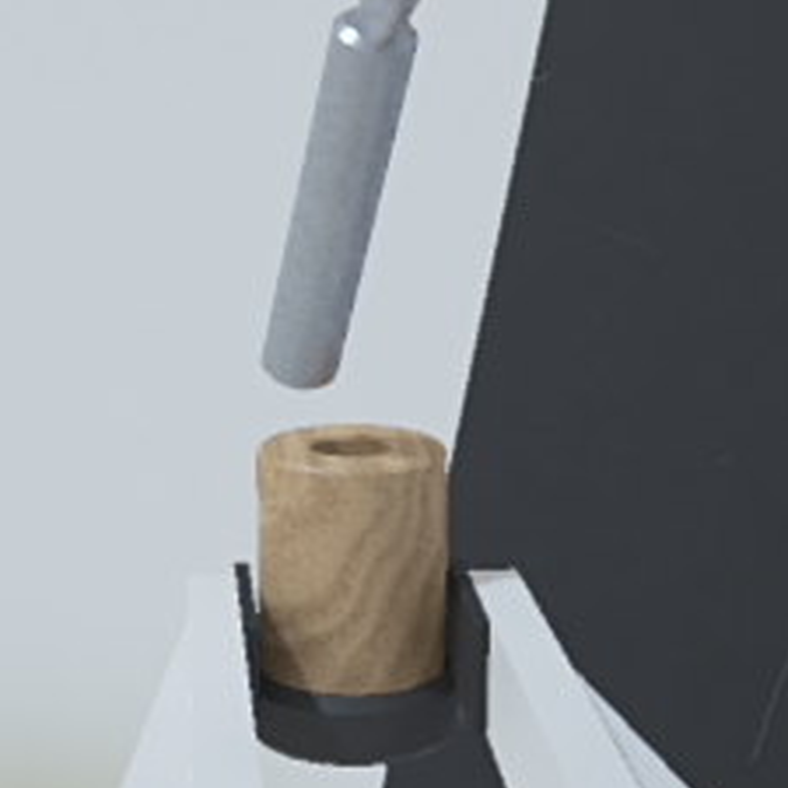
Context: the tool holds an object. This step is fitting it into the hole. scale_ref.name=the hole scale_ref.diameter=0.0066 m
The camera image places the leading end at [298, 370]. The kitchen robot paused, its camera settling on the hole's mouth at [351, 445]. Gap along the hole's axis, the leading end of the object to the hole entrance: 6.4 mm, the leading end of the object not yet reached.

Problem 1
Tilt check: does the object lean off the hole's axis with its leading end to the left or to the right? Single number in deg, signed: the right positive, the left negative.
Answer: -11
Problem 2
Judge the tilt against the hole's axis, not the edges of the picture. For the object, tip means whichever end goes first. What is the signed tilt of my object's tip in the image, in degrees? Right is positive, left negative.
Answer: -11°
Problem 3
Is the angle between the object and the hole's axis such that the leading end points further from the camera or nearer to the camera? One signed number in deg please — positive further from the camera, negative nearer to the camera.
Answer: +25
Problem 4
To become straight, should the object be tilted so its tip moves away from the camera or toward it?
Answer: It should be tilted so its tip moves toward the camera.
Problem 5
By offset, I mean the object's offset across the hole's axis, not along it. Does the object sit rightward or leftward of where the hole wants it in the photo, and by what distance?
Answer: Leftward, 4.3 mm
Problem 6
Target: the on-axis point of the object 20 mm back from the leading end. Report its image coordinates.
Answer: [346, 158]
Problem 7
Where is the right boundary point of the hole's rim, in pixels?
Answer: [392, 445]
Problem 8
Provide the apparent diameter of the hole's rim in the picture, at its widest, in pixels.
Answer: 82 px
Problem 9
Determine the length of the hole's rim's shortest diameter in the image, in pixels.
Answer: 20 px
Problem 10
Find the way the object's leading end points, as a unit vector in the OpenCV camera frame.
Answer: [-0.16, 0.76, 0.63]
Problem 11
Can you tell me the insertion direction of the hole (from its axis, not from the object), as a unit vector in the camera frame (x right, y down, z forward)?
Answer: [0.01, 0.97, 0.24]
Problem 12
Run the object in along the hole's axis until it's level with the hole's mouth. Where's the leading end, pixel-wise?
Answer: [298, 449]
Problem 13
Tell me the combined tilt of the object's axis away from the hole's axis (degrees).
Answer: 27°
